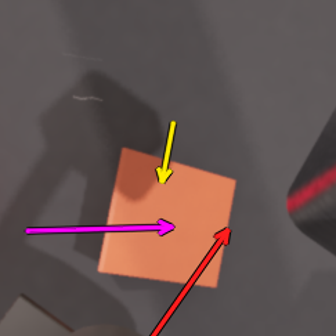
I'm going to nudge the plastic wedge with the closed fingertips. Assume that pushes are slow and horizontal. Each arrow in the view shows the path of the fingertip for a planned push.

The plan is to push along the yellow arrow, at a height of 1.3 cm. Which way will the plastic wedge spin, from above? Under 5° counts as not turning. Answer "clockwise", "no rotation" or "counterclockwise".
no rotation
